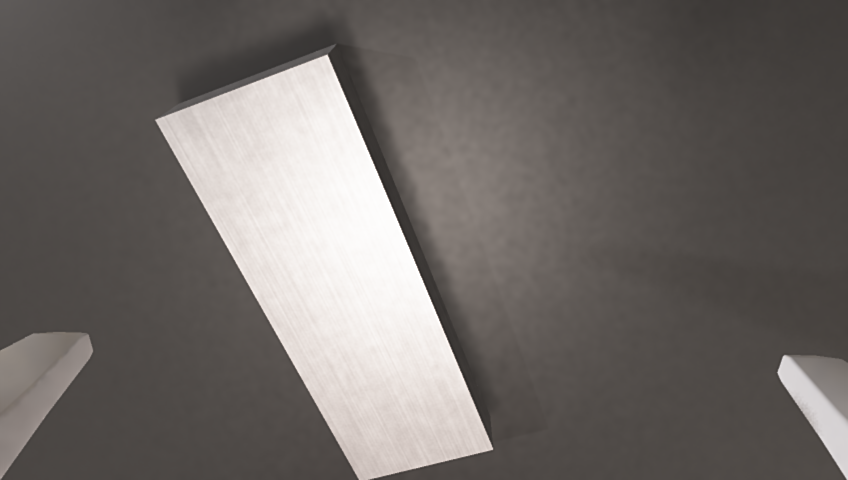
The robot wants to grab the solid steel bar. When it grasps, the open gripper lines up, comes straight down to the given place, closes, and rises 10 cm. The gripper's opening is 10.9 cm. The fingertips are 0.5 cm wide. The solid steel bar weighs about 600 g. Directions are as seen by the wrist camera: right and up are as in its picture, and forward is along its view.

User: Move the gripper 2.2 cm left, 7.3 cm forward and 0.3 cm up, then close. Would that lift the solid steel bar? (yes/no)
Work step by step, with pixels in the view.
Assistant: Open fingertips: (153, 287) and (547, 299)
Their height above the table: 0.8 cm
Way in: clear.
The fingers overlap it by 0.6 cm from their tips.
Width at the pads: 4.7 cm
Once gripped, the pads press on it about 20° from head-on.
Weight: about 600 g
Center of mass: (350, 292), 0.0 cm horizontally from the middle of where it's gripped
The pads can hold that.
Answer: yes

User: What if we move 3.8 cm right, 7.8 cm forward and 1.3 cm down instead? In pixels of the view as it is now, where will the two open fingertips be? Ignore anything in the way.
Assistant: (371, 342) and (756, 354)

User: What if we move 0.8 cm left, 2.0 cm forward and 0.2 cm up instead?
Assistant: (104, 314) and (675, 331)

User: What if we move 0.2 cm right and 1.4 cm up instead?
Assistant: (101, 252) and (791, 272)

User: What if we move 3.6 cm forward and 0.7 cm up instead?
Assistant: (180, 280) and (683, 295)
